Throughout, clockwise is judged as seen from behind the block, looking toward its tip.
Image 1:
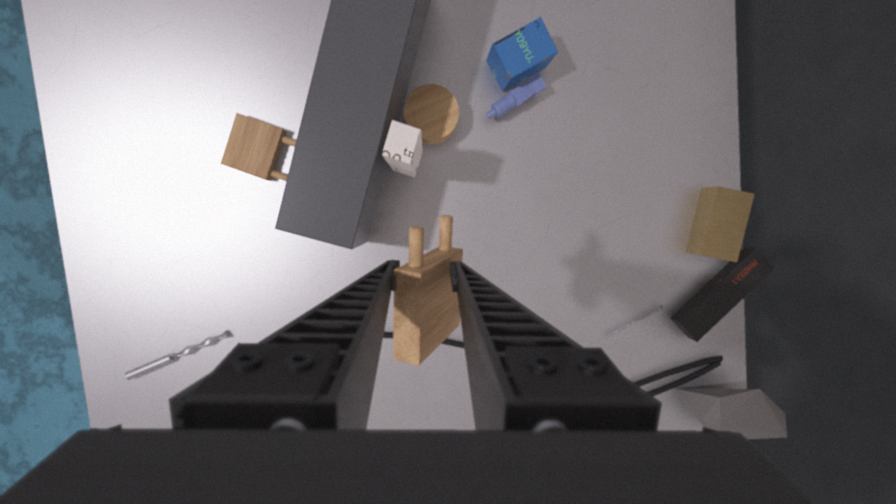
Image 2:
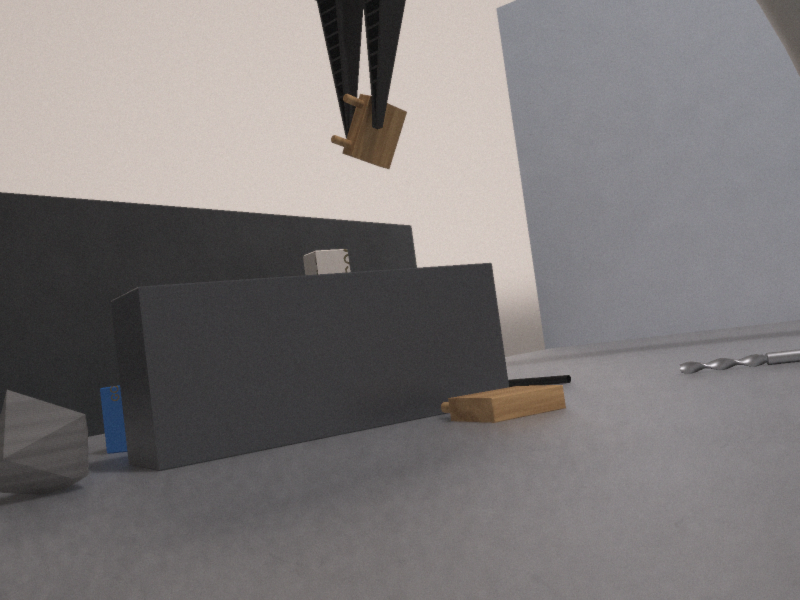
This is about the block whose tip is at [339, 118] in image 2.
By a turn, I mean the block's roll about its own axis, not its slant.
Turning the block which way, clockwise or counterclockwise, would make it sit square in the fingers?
clockwise
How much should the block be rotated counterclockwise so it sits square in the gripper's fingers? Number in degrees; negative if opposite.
-25.3
